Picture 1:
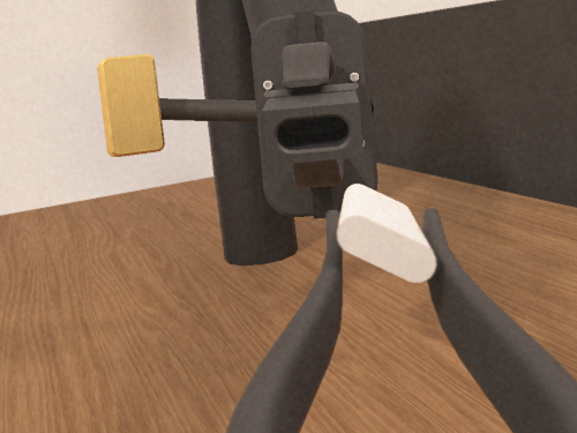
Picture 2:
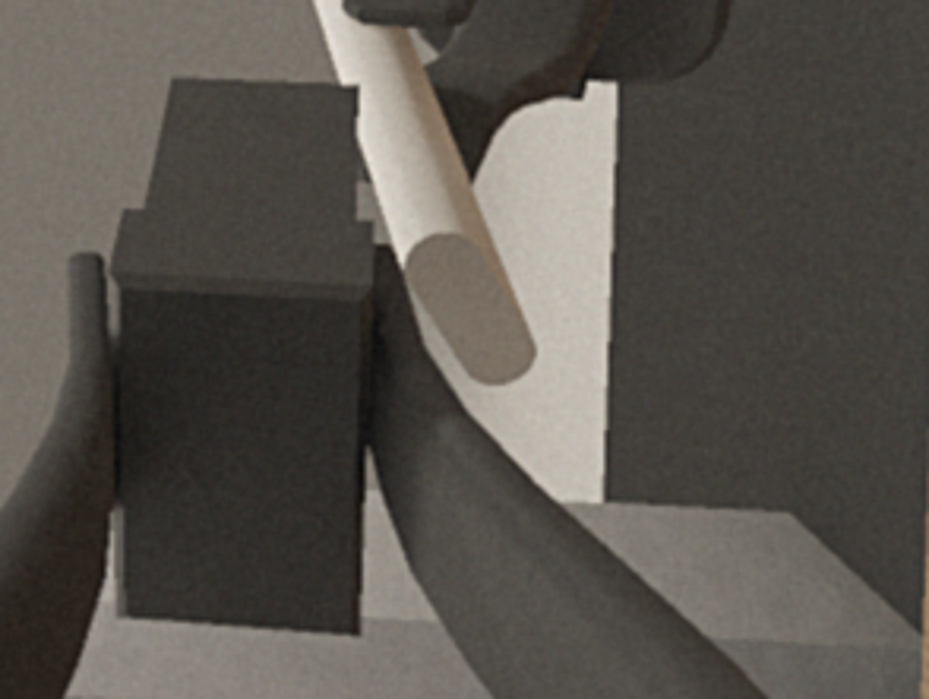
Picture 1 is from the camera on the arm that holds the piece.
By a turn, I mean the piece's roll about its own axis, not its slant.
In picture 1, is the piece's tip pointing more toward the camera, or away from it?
away
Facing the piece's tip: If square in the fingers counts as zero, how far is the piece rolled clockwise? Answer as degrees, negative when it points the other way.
-26
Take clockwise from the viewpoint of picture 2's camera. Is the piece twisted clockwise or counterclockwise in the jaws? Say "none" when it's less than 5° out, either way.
counterclockwise
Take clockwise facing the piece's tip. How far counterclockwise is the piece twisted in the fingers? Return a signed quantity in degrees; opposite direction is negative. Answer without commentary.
26
